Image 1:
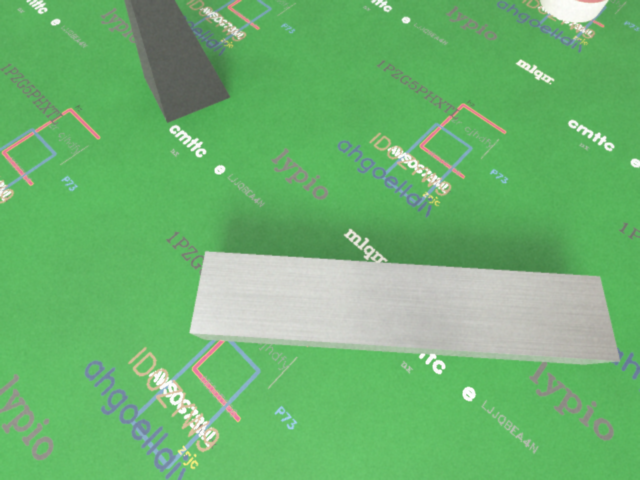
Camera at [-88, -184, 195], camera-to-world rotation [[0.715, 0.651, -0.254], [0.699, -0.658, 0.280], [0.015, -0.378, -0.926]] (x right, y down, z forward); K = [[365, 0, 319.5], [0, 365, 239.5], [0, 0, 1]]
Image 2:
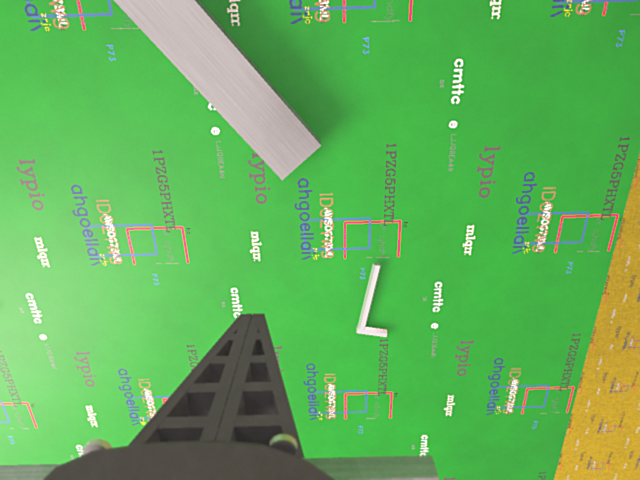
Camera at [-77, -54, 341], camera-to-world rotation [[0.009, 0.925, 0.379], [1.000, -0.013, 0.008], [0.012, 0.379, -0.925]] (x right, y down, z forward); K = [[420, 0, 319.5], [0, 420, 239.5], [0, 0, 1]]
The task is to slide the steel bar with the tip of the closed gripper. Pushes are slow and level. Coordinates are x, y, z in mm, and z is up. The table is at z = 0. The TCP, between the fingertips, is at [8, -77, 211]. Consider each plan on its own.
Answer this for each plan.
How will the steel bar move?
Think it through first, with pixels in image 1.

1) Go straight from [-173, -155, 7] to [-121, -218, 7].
Center of mass: [397, 308]
Path: [242, 233] to [214, 390]
Looking along the push, its line passes 86 mm right of the center of mass.
Pushing on the right turns it counterclockwise.
Answer: It slides, and turns counterclockwise by about 30° (seen from above).

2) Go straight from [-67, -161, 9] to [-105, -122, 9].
Center of mass: [397, 308]
Path: [379, 384] to [373, 273]
Looking along the push, its line passes 11 mm left of the center of mass.
Pushing on the left turns it clockwise.
Answer: It slides, and turns clockwise by about 25° (seen from above).

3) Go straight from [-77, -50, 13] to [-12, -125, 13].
Center of mass: [397, 308]
Path: [497, 217] to [524, 414]
Looking along the push, its line passes 57 mm left of the center of mass.
Pushing on the left turns it clockwise.
Answer: It slides, and turns clockwise by about 35° (seen from above).

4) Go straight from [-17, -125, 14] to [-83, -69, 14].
Center of mass: [397, 308]
Path: [516, 406] to [469, 231]
Looking along the push, its line passes 46 mm right of the center of mass.
Pushing on the right turns it counterclockwise.
Answer: It slides, and turns counterclockwise by about 35° (seen from above).

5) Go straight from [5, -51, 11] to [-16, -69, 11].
Center of mass: [397, 308]
Path: [630, 324] to [575, 320]
The line of the push goes through the center of mass.
That leaves almost no lever to turn it.
Answer: It slides along with almost no turn.

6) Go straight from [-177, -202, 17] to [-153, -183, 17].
Center of mass: [397, 308]
Path: [162, 281] to [223, 287]
The line of the push goes through the center of mass.
That leaves almost no lever to turn it.
Answer: It slides along with almost no turn.
